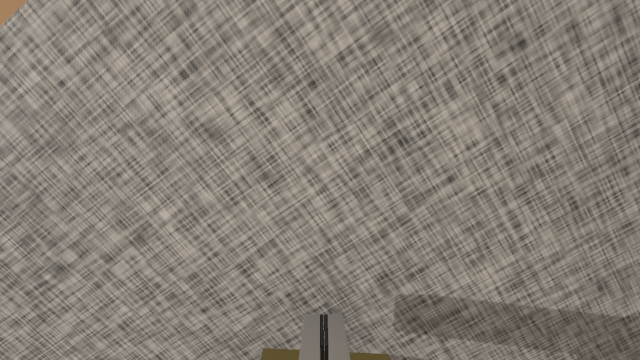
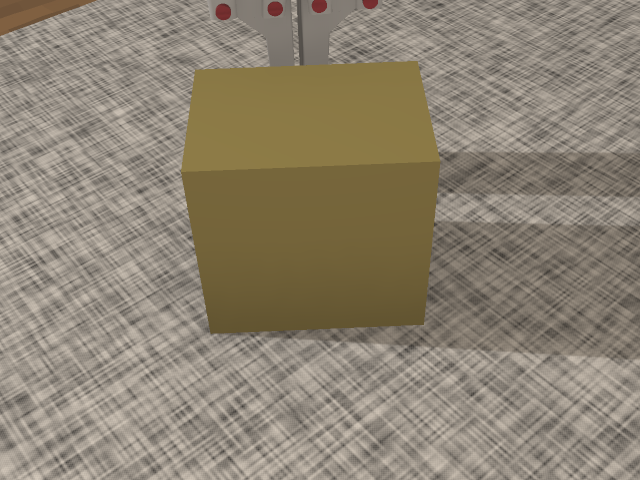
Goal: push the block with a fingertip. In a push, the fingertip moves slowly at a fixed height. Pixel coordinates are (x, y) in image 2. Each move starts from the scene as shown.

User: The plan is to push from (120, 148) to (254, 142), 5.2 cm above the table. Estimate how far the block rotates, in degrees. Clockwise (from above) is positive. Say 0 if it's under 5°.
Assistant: 0

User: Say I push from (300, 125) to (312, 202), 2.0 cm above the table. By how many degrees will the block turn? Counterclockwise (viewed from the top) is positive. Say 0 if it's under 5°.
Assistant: 0

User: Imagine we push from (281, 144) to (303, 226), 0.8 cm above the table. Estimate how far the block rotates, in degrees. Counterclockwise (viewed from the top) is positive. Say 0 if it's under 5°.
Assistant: 0

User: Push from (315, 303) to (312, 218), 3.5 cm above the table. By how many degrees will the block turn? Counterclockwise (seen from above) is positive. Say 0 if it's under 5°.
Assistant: 0

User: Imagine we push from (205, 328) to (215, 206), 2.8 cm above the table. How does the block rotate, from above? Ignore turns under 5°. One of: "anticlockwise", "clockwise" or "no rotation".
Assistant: clockwise

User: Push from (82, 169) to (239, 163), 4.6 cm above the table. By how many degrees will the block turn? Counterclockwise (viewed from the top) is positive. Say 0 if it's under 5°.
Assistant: 0

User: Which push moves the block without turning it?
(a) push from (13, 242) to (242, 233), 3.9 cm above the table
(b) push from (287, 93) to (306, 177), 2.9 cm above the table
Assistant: (b)

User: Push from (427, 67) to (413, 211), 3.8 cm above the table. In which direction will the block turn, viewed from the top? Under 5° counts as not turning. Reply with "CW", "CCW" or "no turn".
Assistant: CW

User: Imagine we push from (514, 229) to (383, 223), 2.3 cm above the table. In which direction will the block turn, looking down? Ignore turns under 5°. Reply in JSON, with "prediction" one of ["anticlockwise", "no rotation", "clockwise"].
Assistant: {"prediction": "no rotation"}

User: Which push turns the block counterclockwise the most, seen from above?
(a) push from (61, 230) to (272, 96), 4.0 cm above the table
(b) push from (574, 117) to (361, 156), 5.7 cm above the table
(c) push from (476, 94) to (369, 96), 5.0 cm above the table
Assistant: (c)
